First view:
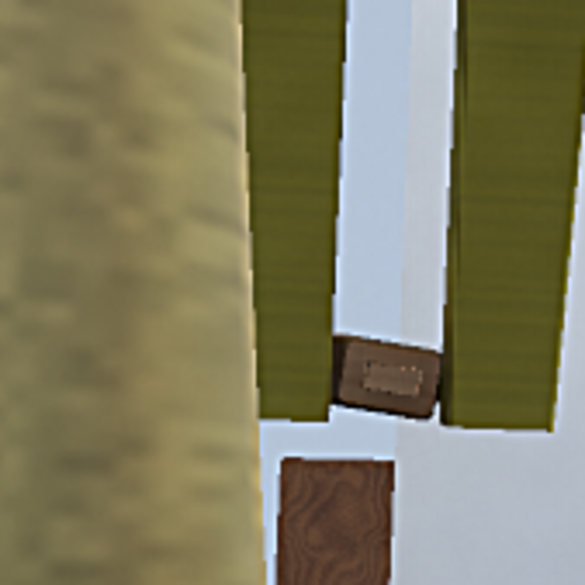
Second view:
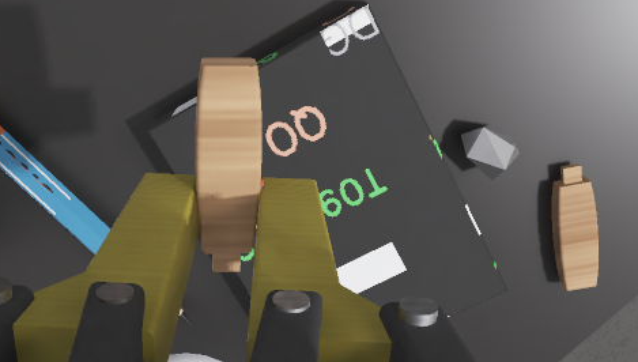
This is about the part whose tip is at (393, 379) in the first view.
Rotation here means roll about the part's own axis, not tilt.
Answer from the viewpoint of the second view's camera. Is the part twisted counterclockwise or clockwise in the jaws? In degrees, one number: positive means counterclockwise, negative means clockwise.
7.4
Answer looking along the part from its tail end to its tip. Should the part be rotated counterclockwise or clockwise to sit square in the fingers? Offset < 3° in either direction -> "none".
clockwise
